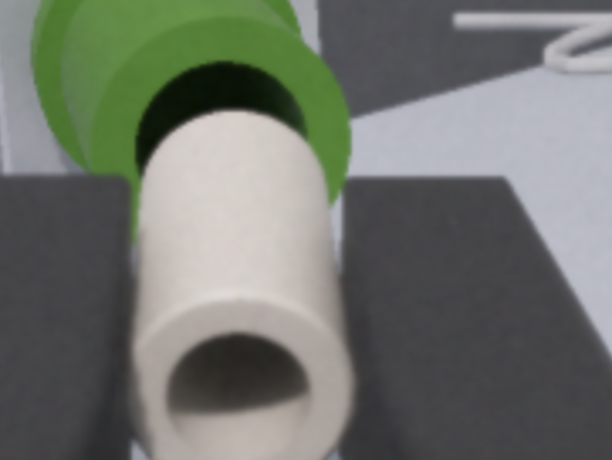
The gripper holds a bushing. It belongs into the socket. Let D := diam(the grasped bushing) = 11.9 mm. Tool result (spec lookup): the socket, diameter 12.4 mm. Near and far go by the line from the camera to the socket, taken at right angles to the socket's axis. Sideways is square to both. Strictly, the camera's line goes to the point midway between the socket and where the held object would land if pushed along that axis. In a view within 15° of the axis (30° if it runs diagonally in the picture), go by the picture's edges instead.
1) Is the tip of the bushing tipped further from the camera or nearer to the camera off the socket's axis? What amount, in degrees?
0°
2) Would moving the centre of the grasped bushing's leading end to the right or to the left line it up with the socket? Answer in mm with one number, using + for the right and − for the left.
1
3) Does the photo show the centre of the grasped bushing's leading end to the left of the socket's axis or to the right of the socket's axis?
Left
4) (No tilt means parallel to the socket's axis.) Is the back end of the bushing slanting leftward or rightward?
It slants leftward.
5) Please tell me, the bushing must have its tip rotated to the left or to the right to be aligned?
To the left.
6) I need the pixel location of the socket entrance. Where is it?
(222, 147)
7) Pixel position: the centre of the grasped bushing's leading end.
(234, 199)
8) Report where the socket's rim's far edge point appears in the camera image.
(265, 217)
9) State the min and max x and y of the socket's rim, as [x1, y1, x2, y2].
[134, 61, 308, 231]
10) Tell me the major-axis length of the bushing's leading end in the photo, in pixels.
186 px
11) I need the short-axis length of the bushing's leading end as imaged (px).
171 px
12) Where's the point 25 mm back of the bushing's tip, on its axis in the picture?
(238, 381)
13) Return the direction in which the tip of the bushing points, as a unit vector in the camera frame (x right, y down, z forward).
[0.00, -0.37, 0.93]
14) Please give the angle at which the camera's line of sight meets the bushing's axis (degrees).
22°
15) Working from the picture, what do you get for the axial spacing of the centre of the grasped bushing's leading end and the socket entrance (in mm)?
13 mm
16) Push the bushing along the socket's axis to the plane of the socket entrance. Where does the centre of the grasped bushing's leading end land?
(203, 149)
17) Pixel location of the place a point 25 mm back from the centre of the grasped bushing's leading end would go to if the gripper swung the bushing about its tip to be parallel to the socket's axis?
(314, 334)
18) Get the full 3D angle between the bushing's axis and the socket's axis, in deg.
11°
